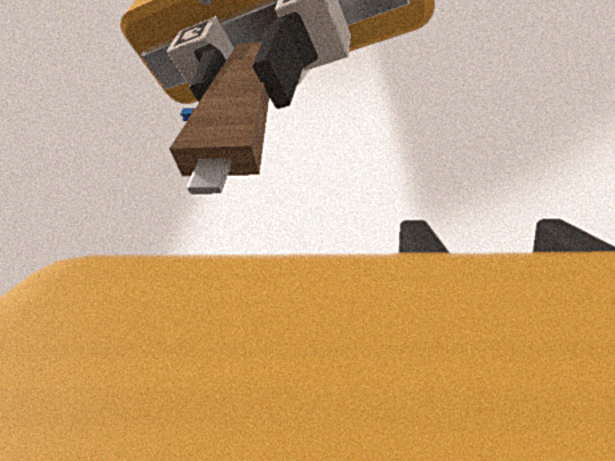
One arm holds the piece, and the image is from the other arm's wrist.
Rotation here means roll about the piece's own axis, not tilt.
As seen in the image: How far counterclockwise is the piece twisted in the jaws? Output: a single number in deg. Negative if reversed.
-15
